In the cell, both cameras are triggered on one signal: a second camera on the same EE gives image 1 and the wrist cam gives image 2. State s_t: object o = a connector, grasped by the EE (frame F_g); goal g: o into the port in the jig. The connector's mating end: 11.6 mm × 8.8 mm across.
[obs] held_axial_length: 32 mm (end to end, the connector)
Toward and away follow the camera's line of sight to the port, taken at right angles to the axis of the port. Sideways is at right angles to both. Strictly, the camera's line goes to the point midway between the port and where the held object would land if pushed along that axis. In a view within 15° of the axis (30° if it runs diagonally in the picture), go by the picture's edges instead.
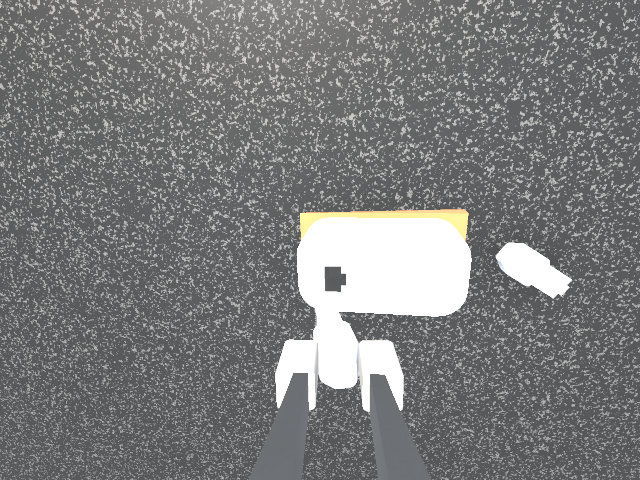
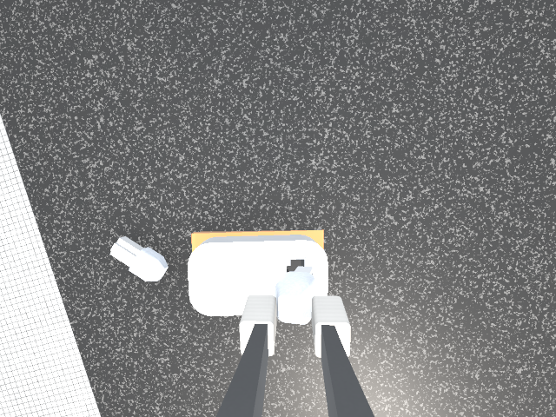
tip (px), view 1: (324, 318)
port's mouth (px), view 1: (332, 279)
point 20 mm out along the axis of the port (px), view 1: (326, 300)
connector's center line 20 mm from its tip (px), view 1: (335, 350)
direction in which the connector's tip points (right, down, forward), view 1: [-0.14, -0.31, 0.94]
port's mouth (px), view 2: (297, 271)
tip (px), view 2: (305, 279)
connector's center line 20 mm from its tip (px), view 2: (296, 295)
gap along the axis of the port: 27.8 mm
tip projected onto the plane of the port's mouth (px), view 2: (297, 264)
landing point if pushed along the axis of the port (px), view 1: (332, 286)
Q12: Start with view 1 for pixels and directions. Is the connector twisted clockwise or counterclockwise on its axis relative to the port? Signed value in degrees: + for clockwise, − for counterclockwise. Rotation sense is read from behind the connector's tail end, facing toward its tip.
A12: 0
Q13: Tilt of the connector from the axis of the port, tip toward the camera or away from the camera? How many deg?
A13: 6° away
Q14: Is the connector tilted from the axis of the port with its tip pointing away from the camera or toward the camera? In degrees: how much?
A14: 6° away
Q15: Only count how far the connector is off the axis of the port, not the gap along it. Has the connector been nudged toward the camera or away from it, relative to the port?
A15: Away from it
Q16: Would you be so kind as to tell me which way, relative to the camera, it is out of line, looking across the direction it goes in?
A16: Away from the camera
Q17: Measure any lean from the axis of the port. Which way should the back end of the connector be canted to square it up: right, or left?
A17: It should be canted left.
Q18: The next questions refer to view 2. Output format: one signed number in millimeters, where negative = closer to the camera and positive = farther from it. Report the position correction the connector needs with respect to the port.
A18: 3.2
